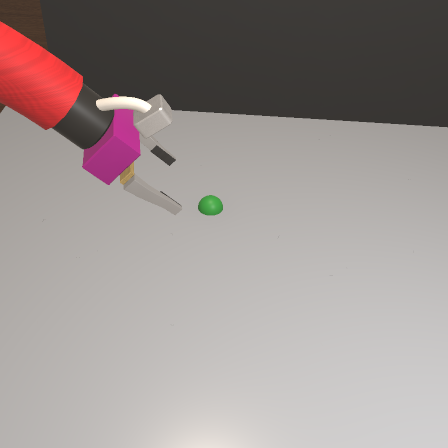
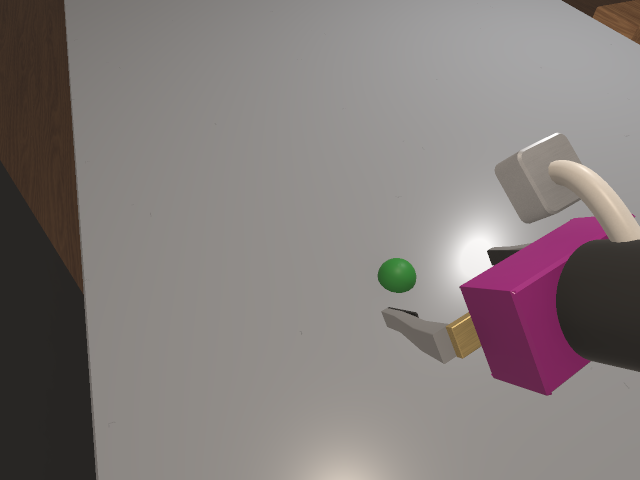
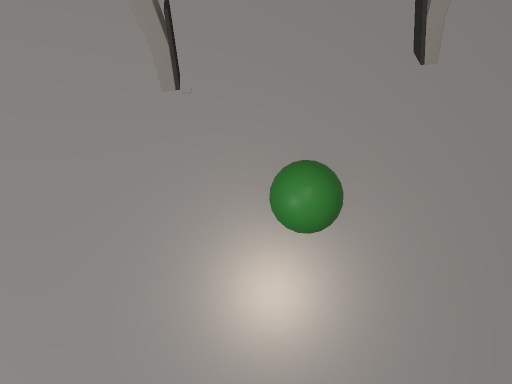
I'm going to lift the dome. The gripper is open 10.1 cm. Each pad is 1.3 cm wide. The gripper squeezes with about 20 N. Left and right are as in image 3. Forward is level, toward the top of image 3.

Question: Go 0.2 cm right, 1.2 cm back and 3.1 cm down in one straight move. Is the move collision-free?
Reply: Yes.
